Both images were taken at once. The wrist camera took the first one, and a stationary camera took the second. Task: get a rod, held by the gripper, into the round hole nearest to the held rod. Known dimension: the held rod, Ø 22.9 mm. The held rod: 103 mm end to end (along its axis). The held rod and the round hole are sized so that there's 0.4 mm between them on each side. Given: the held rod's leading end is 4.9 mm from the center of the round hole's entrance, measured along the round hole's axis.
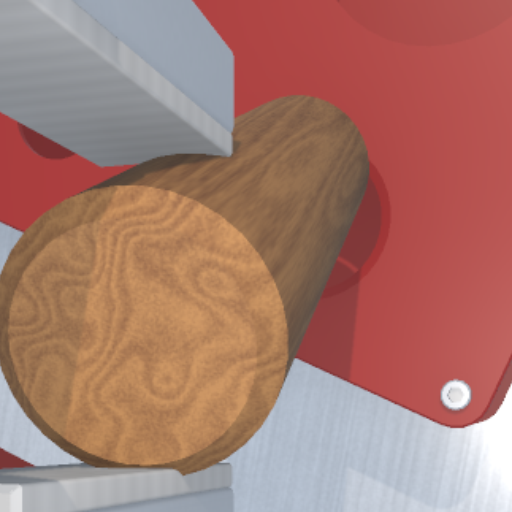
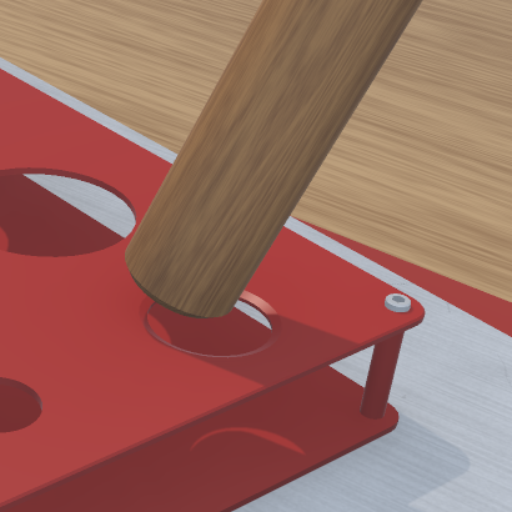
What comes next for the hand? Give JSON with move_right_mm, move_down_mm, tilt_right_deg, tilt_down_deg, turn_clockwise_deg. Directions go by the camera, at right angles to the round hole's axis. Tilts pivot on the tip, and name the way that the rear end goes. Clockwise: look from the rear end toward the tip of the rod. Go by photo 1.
{"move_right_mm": 0.7, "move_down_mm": 7.6, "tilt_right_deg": -7, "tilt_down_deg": -18, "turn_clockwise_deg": 0}
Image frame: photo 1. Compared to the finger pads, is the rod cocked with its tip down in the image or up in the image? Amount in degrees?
up, 21°
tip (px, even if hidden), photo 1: (299, 167)
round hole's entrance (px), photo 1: (310, 218)
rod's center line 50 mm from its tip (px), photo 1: (249, 221)
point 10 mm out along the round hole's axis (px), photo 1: (295, 209)
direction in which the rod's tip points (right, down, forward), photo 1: [0.16, -0.35, 0.92]
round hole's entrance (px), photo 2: (210, 317)
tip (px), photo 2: (174, 286)
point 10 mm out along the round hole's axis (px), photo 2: (217, 272)
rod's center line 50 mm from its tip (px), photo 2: (307, 58)
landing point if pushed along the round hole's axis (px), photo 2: (171, 308)
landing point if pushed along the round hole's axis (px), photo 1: (306, 173)
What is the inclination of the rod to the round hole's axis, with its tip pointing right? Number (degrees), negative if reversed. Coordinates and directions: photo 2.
-20
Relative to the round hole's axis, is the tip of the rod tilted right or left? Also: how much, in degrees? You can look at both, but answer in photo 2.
left, 20°
